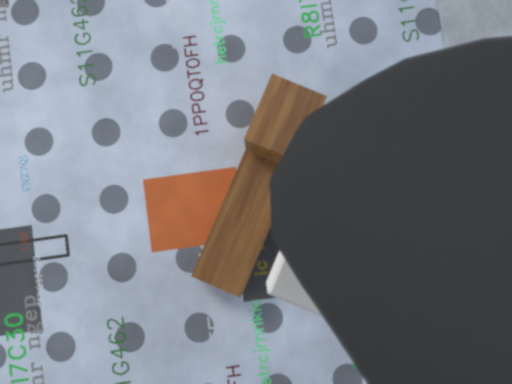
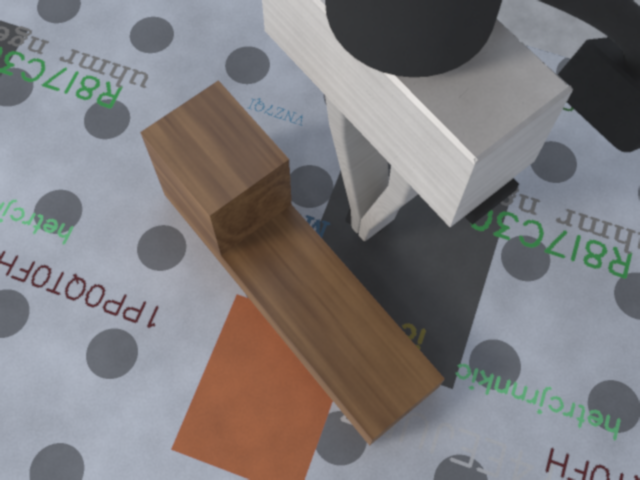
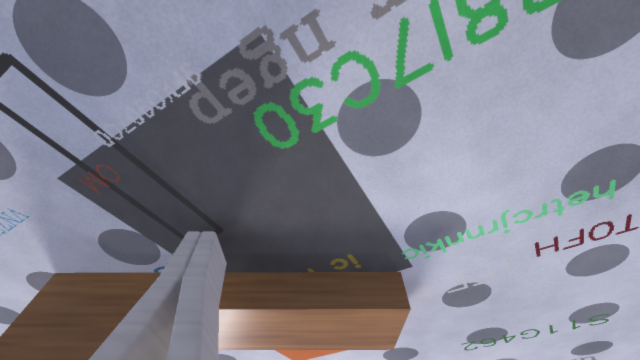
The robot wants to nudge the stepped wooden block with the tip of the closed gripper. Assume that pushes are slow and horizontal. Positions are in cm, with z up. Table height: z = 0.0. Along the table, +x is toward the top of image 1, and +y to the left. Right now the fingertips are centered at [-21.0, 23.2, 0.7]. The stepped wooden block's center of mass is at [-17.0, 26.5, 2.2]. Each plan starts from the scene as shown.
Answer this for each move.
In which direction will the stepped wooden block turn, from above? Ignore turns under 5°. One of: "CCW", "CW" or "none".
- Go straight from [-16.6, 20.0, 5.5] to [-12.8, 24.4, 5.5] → CCW
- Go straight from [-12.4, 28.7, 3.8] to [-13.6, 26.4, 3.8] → CW
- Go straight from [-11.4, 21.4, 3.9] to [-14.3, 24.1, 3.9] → none
